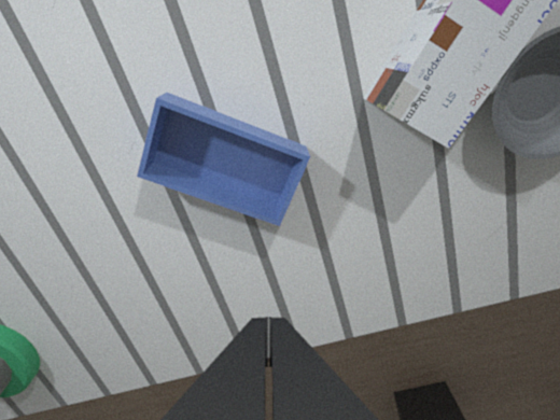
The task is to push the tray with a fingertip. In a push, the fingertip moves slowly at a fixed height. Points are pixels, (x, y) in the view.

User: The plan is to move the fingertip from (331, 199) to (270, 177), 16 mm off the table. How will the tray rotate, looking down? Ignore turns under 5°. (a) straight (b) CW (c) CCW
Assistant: a

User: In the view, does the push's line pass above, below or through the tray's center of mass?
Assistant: Through it

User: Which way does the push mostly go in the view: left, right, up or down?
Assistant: left
